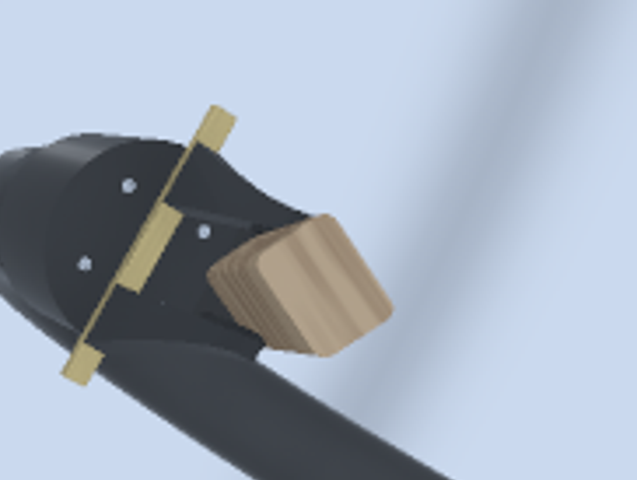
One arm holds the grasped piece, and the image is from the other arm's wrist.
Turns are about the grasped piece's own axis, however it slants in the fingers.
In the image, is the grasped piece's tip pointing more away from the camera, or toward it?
Toward
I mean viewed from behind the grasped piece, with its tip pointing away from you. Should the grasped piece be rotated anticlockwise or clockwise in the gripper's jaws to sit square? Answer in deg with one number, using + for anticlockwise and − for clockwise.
-27
